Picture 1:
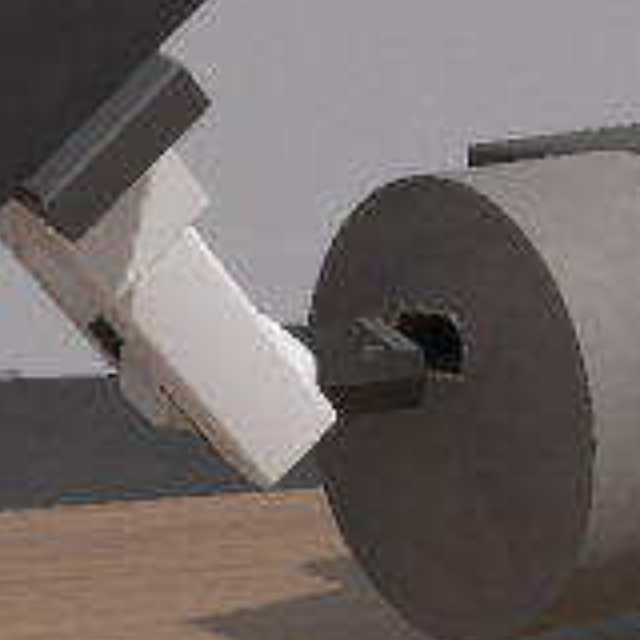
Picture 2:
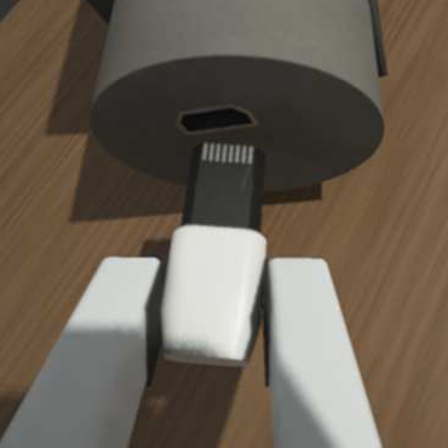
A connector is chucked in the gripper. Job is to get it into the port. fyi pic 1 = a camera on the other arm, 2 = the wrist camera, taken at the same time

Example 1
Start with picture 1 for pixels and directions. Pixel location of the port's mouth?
(427, 342)

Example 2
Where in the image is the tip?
(397, 358)

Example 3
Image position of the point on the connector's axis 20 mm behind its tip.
(260, 370)

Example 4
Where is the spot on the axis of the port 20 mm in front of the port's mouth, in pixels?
(296, 364)

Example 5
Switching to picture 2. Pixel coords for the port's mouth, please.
(213, 119)

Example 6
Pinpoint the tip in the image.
(229, 151)

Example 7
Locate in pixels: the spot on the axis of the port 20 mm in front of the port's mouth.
(206, 217)

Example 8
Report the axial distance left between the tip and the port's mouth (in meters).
0.007

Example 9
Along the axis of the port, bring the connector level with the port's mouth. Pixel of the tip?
(231, 119)

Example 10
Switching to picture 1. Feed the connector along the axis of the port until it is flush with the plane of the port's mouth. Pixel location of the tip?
(443, 350)

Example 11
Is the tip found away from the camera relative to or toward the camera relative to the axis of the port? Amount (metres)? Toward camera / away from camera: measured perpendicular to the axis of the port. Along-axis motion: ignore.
0.003 m toward

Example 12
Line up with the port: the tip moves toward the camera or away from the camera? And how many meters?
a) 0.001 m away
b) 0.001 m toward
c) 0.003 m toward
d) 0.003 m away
d

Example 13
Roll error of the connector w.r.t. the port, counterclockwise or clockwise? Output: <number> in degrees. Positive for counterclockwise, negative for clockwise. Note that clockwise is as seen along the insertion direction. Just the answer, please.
-20

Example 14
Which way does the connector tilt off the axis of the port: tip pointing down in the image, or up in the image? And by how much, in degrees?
4 degrees down

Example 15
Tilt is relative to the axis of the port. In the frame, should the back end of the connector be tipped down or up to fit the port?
down

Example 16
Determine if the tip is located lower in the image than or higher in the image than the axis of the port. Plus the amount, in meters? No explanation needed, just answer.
0.001 m lower

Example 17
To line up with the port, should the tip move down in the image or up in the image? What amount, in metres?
0.001 m up
